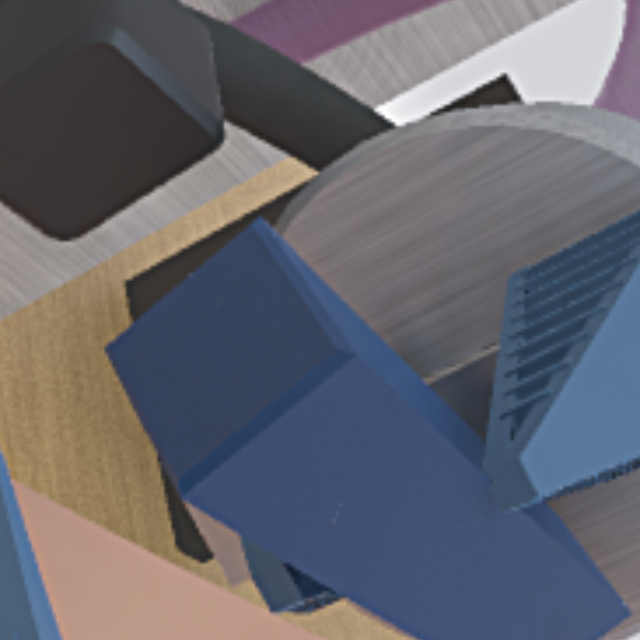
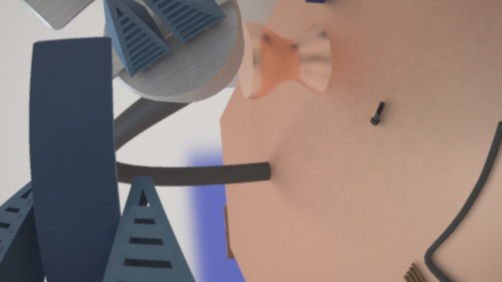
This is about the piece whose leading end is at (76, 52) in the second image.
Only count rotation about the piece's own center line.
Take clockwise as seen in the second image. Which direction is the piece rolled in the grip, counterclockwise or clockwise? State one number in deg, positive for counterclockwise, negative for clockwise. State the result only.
-18.2
